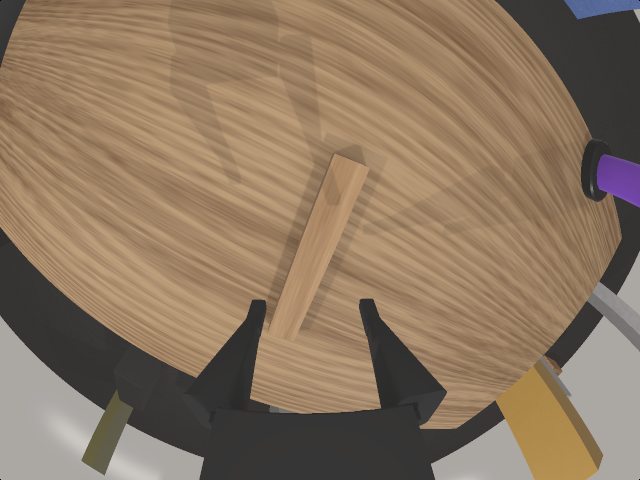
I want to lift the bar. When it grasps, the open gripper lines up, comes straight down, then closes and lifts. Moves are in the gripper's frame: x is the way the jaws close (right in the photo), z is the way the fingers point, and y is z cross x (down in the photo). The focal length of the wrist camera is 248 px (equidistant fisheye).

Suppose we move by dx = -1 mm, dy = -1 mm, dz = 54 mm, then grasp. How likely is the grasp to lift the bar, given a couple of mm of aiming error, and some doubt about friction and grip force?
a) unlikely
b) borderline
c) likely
b

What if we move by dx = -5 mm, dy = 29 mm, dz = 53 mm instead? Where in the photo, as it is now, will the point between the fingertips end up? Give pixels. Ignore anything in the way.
[306, 294]

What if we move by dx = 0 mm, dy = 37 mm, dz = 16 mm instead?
[313, 328]
